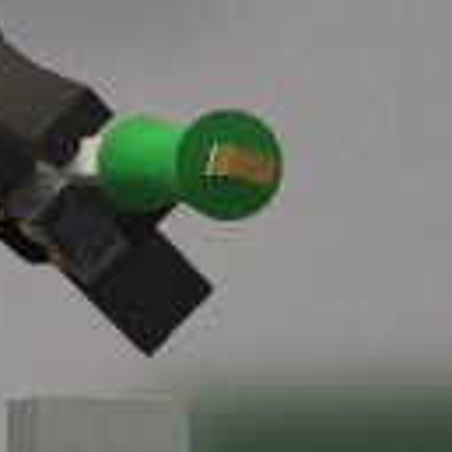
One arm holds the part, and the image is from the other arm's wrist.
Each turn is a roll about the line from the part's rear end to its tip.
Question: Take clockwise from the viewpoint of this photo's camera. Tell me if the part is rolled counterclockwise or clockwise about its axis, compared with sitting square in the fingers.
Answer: counterclockwise
